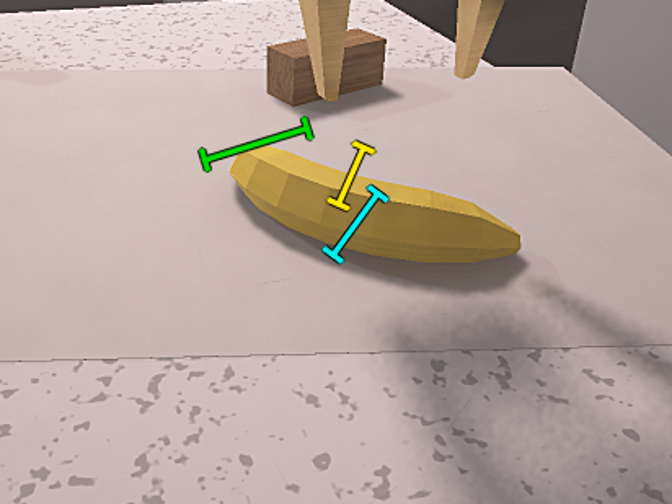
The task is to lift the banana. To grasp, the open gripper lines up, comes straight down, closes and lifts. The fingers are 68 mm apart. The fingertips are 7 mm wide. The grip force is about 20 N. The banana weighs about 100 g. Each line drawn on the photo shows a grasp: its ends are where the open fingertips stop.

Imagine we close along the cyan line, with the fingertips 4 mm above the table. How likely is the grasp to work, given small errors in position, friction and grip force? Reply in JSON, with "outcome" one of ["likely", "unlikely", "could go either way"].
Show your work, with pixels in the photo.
Open fingertips: (333, 255) and (377, 193)
Way in: clear.
The fingers overlap it by 27 mm from their tips.
Width at the pads: 35 mm
Once gripped, the pads press on it head-on.
Weight: about 100 g
Center of mass: (344, 203), 11 mm horizontally from the middle of where it's gripped
The pads can hold that.
Answer: {"outcome": "likely"}
